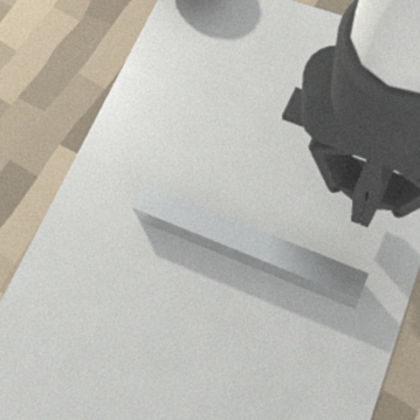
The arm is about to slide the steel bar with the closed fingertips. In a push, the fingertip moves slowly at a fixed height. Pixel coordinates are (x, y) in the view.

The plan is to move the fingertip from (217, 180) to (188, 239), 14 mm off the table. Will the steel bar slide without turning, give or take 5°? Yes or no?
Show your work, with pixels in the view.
In the view, it goes mostly down.
The center of mass is at (249, 246).
The push's line passes left of the center of mass.
Pushing down, left of the center of mass, turns it counterclockwise.
Answer: No
